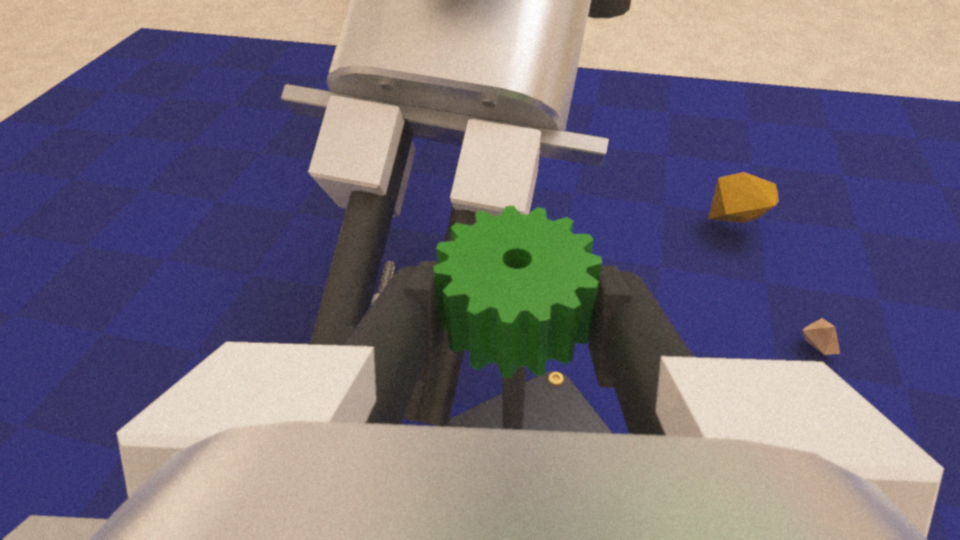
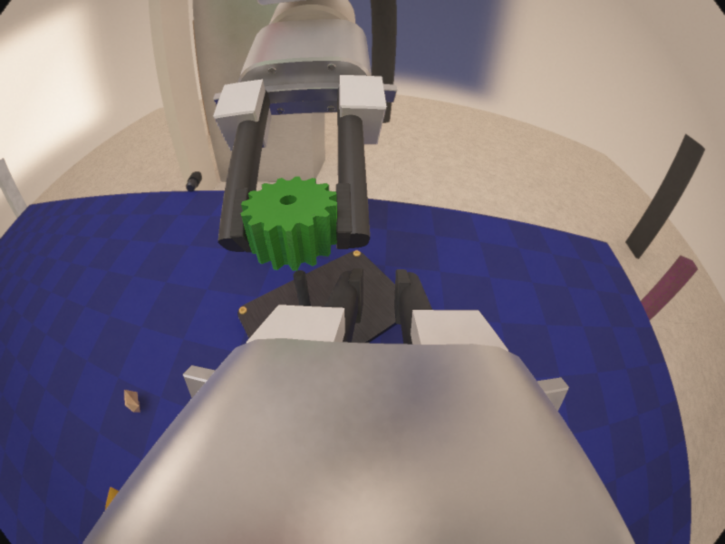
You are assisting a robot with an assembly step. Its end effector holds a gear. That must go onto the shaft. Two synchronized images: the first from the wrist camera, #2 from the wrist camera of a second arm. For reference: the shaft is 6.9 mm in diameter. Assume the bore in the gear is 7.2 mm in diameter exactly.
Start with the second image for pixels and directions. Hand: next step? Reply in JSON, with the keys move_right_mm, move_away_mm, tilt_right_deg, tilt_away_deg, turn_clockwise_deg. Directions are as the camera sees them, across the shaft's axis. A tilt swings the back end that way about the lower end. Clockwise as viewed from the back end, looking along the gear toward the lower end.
{"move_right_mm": 0.0, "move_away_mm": -0.1, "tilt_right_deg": 0, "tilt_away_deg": 0, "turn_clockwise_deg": 0}
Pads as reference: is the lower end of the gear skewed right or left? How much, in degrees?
0 degrees
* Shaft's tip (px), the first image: (514, 368)
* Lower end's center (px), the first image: (515, 315)
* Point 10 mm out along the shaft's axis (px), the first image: (514, 347)
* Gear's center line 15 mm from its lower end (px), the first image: (516, 275)
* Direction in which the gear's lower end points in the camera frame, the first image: [0.03, 0.70, 0.71]
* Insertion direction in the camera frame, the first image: [0.03, 0.70, 0.71]
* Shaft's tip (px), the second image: (299, 273)
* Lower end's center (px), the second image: (293, 238)
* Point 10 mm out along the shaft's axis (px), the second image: (296, 259)
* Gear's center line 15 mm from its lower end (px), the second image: (289, 211)
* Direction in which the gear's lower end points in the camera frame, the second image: [-0.06, 0.67, 0.74]
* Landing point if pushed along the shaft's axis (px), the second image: (299, 273)
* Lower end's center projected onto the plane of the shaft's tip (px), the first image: (514, 368)
